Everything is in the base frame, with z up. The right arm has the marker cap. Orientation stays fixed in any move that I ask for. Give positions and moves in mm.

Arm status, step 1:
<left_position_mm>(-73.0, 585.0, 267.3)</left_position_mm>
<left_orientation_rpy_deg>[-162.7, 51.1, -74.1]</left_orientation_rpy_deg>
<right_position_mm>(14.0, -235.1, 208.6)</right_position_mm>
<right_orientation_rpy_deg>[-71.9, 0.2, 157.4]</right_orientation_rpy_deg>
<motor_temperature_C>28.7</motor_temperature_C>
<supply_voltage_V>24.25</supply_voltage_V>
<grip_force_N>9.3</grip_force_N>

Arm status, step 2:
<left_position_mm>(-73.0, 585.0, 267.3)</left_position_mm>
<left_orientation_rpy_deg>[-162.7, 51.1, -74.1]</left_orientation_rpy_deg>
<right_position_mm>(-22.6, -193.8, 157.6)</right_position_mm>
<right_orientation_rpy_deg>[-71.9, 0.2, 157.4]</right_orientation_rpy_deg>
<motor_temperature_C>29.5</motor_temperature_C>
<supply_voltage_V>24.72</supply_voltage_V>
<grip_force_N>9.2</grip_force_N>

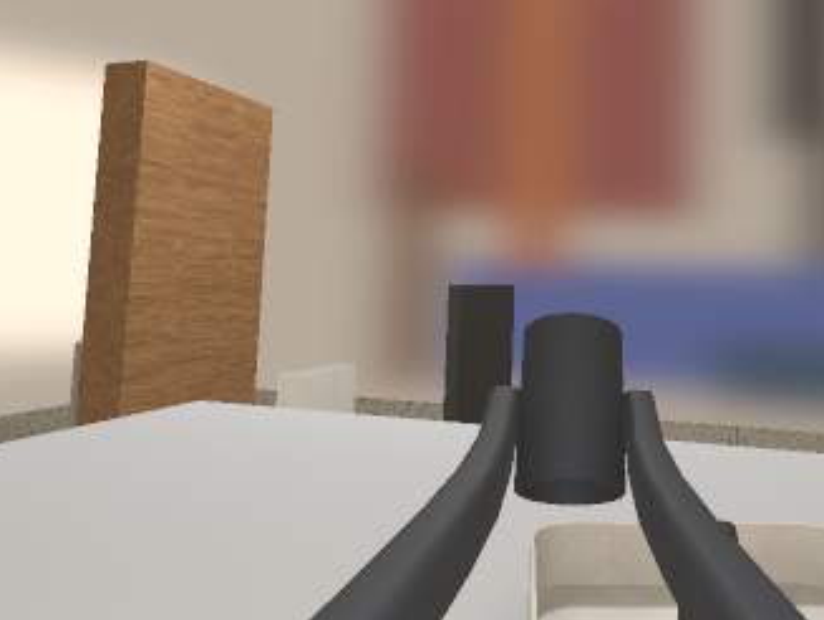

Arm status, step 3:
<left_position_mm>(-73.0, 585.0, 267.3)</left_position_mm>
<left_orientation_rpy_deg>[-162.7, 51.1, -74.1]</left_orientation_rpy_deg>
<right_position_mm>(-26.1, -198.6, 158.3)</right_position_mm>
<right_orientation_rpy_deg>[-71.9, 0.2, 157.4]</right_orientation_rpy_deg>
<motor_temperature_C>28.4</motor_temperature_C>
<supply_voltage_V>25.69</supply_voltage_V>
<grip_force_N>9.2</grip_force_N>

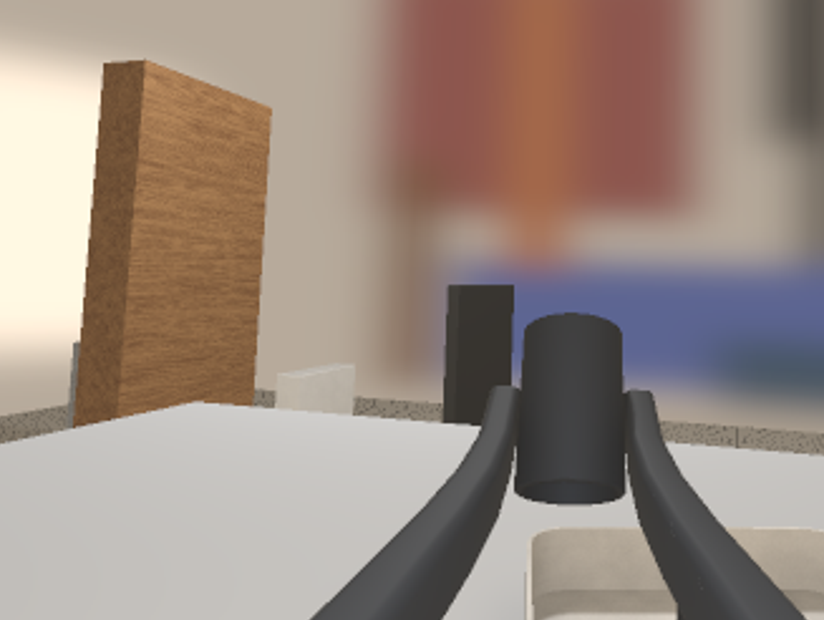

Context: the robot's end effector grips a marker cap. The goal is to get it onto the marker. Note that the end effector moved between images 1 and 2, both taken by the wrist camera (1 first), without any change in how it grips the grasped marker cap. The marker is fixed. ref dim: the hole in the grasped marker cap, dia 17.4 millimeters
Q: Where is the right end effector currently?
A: (-26.1, -198.6, 158.3)
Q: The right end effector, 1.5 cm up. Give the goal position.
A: (-26.1, -198.6, 173.3)
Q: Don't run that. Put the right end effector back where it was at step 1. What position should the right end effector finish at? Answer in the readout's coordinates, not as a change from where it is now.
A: (14.0, -235.1, 208.6)
